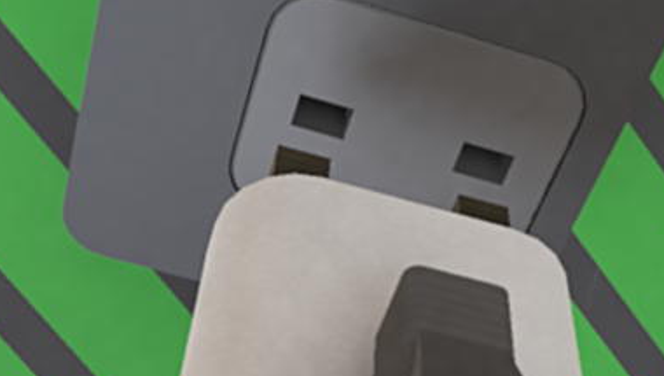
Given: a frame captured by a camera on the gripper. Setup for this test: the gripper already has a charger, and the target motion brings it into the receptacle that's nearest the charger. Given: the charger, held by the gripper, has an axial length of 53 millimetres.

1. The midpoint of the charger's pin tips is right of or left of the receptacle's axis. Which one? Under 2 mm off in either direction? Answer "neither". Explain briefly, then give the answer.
Leading end at x=390, y=187, receptacle at x=403, y=140
Gap along the axis ≈ 14.9 mm
Pushed straight in, it lands at x=392, y=122
Its miss has a component of 11.4 px left
Scale that way ≈ 7.76 px/mm
Offset = 11.4 / 7.76 = 1.5 mm
So: neither
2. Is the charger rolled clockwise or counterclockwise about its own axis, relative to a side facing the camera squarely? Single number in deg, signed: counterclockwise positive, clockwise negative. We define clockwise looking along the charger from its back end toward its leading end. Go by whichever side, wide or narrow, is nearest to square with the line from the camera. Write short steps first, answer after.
Across its leading end, its midline runs from x=274, y=155 to x=502, y=217
Square to the camera, that would run from x=270, y=184 to x=509, y=190
So it's rolled about 17° clockwise
So: -17
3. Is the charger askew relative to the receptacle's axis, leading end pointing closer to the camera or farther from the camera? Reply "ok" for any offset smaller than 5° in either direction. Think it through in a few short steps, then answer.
If it were straight, the charger would be seen about 34° from end-on
It's seen about 35° from end-on
Its back end leans 35 - 34 = 1° farther from the camera, so its leading end points closer to the camera
So: ok
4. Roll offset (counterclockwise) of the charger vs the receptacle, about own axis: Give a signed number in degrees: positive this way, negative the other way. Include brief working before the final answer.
Across its leading end, its midline runs from x=274, y=155 to x=502, y=217
Matched to the receptacle, that would run from x=274, y=155 to x=502, y=217
So it's rolled about 0°
So: 0
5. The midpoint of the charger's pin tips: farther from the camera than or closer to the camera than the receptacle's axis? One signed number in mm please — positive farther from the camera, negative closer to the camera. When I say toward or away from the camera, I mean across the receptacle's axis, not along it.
-2.7
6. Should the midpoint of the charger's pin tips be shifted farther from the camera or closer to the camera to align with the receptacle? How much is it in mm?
2.7 mm farther
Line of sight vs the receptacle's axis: 31°
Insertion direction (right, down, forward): [0.01, -0.62, 0.78]
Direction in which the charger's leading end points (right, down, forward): [0.00, -0.65, 0.76]
